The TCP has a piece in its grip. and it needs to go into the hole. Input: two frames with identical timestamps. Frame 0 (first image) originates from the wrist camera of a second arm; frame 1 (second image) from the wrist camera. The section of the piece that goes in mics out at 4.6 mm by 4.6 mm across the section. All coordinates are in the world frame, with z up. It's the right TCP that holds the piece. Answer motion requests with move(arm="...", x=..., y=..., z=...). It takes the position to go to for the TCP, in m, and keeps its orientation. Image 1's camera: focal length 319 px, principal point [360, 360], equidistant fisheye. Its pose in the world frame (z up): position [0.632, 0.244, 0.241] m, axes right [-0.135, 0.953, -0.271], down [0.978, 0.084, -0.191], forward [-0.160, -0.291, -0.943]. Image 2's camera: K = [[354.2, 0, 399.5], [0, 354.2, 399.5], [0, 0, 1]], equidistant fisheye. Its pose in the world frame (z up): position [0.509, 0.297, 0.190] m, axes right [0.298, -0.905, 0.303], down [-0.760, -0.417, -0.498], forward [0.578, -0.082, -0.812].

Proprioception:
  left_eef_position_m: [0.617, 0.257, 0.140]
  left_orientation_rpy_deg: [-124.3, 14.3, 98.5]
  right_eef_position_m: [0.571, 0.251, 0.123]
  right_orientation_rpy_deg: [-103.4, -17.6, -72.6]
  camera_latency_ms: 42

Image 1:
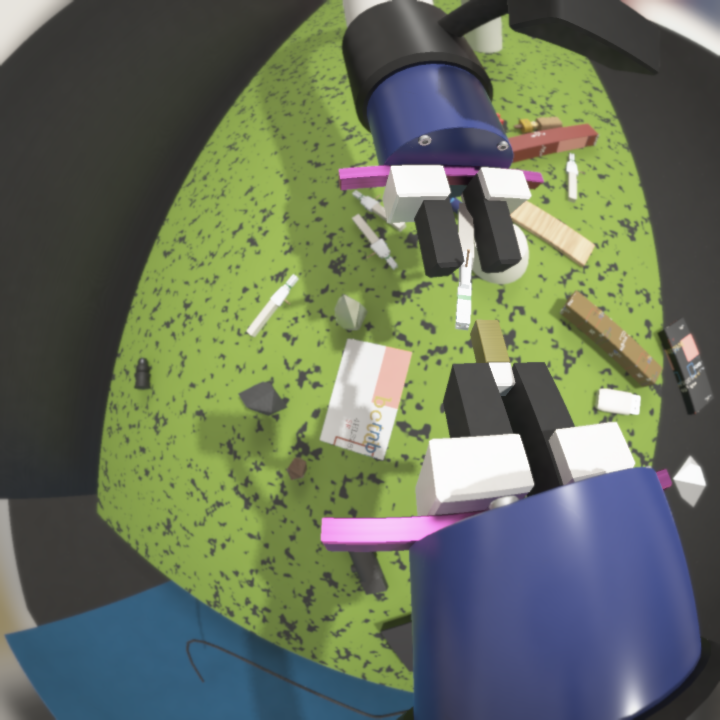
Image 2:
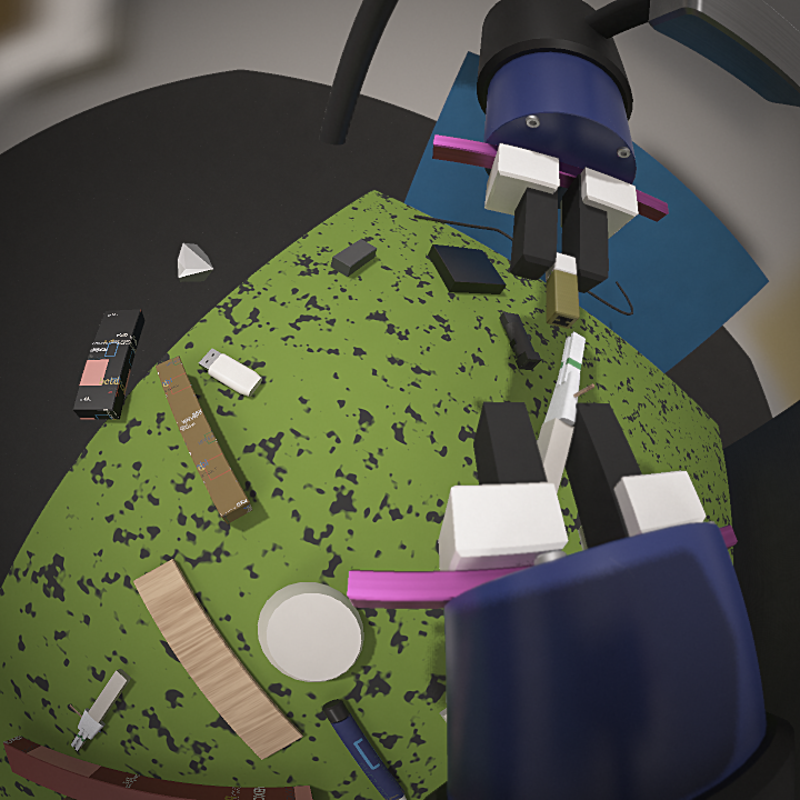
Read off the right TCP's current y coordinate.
0.251 m

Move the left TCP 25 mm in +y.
move(arm="left", x=0.617, y=0.282, z=0.140)

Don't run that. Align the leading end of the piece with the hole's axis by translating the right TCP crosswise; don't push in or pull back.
move(arm="right", x=0.569, y=0.258, z=0.125)
